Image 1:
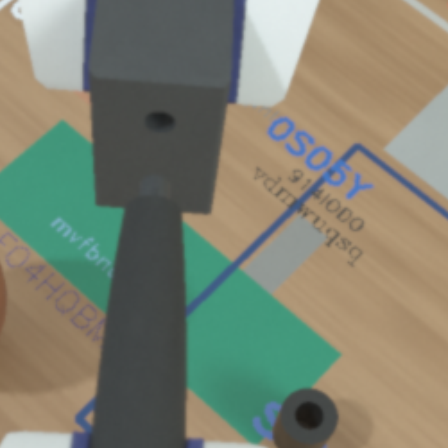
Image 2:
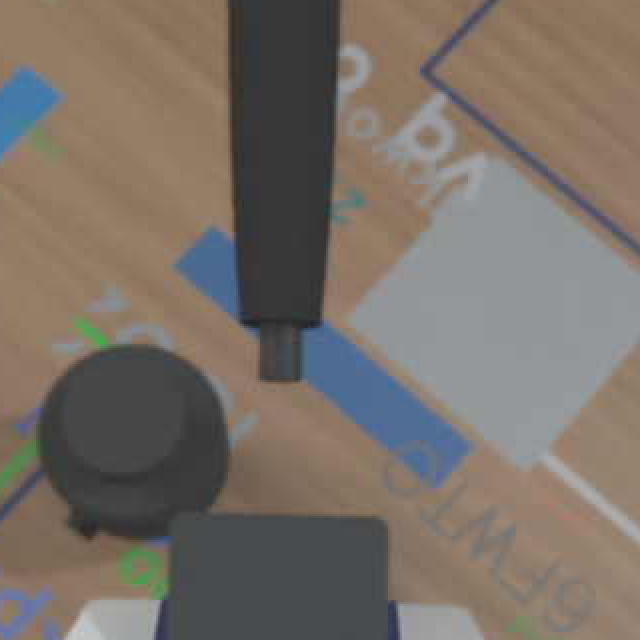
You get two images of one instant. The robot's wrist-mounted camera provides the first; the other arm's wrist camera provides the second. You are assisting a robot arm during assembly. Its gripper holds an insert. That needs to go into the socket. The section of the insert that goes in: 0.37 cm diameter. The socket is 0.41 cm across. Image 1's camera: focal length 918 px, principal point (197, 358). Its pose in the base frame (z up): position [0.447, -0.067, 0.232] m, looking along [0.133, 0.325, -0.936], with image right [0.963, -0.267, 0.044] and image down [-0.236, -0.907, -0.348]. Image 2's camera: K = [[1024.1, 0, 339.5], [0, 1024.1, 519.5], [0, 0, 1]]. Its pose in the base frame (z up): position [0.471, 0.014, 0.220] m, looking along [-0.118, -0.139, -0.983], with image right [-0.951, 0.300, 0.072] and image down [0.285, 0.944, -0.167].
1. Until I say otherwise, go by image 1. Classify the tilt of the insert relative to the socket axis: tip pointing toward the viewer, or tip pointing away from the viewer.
Away

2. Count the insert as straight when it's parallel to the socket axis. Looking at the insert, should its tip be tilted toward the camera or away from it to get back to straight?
toward
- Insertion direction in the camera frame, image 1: [0.04, -0.90, 0.43]
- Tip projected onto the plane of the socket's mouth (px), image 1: (160, 108)
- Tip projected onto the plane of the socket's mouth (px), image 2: (276, 518)
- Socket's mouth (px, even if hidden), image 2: (277, 521)
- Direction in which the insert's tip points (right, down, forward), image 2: [-0.01, 1.00, 0.04]
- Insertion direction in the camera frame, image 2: [-0.02, 1.00, -0.08]
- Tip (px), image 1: (154, 185)
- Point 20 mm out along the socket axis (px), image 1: (149, 254)
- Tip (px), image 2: (280, 380)
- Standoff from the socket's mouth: 11.8 mm
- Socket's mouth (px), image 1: (159, 122)

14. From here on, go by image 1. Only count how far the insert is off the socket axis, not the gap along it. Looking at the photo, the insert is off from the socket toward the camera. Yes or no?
Yes
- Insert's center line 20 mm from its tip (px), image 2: (282, 142)
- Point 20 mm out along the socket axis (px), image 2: (282, 295)
